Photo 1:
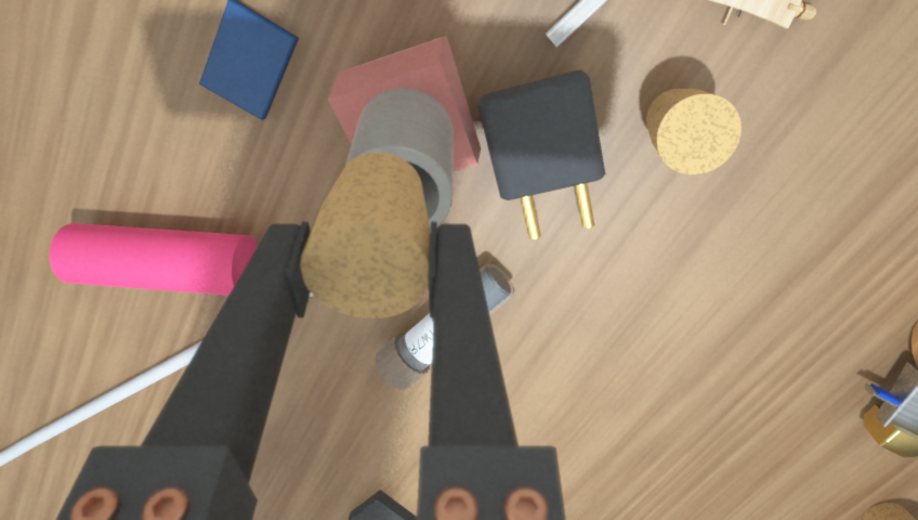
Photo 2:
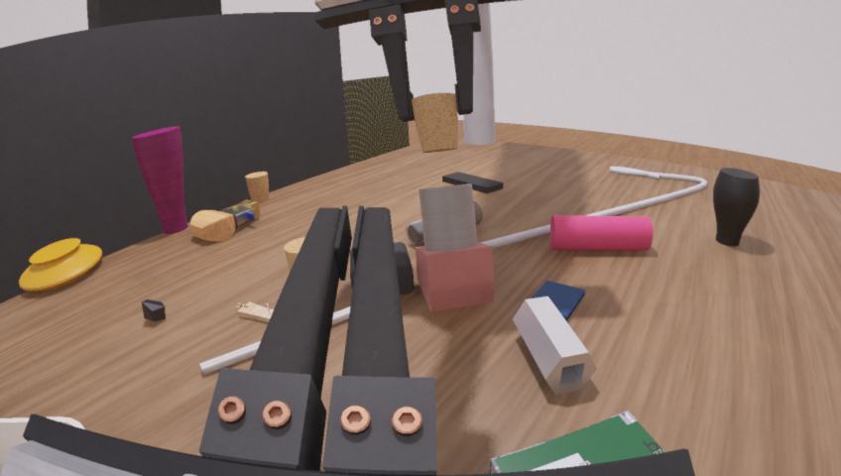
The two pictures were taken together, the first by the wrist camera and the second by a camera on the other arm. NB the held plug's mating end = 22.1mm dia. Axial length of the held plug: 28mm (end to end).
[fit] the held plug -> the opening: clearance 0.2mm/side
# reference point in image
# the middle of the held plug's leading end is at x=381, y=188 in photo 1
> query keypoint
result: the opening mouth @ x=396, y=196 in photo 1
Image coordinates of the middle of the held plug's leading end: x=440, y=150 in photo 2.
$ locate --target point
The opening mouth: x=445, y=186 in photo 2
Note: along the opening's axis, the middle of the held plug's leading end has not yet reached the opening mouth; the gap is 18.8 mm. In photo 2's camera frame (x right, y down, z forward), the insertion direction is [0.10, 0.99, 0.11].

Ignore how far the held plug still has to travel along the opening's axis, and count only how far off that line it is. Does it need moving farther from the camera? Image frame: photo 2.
Yes.

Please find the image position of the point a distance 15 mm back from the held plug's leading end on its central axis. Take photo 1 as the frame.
x=373, y=230

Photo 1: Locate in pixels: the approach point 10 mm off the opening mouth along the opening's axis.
x=393, y=219

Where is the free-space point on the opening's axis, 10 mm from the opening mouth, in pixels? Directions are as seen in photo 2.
x=443, y=168

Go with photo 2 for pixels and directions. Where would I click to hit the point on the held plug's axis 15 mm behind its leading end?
x=436, y=121

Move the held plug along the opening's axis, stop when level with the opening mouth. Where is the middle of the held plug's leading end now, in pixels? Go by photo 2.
x=443, y=186

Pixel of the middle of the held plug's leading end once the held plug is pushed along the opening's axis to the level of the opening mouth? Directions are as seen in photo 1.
x=389, y=145

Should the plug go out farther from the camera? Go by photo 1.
Yes

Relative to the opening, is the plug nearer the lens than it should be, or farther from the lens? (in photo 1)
Nearer
